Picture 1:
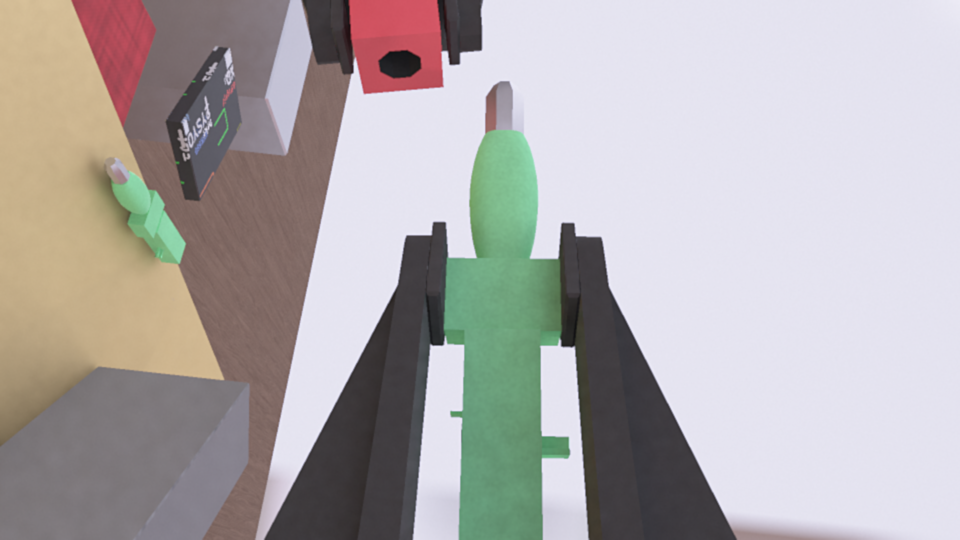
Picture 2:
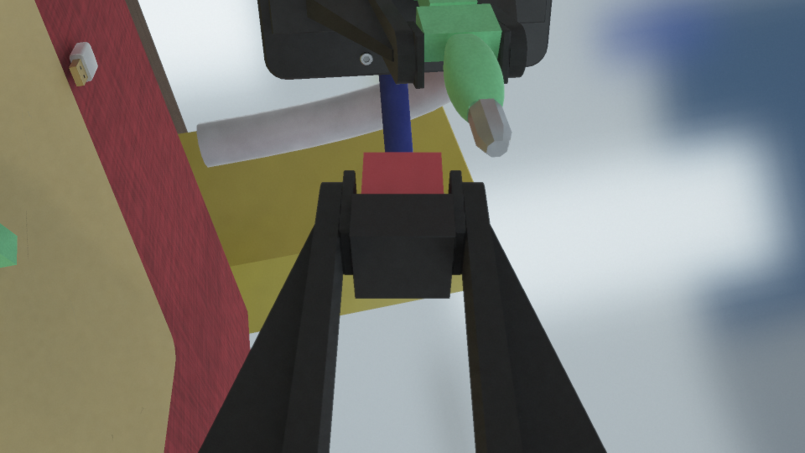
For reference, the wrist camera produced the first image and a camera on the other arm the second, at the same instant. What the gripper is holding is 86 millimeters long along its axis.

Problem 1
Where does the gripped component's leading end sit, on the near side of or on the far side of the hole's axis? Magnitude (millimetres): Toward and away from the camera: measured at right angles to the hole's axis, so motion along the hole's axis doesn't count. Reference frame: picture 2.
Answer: 4.5 mm to the near side
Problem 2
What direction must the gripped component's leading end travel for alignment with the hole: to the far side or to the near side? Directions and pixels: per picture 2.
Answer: Far side
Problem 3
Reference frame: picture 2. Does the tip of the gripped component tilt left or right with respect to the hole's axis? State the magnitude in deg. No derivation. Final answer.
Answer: 7° right
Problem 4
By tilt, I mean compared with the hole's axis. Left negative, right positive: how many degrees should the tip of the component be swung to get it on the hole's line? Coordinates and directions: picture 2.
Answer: -7°
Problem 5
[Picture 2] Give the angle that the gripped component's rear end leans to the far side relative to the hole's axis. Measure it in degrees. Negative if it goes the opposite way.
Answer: -1
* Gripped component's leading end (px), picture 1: (504, 88)
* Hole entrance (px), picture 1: (400, 64)
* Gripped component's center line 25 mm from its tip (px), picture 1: (503, 201)
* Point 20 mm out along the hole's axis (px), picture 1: (407, 155)
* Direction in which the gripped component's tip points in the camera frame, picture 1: [0.02, -0.91, 0.40]
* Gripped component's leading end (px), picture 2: (497, 149)
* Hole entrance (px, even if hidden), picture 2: (402, 180)
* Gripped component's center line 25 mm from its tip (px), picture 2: (472, 78)
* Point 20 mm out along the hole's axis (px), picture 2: (402, 120)
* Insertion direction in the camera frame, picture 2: [0.00, 0.74, -0.67]
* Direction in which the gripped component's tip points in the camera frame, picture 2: [0.13, 0.74, -0.66]
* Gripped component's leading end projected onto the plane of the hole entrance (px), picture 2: (498, 156)
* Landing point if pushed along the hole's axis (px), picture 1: (503, 78)
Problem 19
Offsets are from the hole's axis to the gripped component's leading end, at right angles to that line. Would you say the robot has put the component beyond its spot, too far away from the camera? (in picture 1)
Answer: Yes
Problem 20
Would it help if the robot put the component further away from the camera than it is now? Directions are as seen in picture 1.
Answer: No
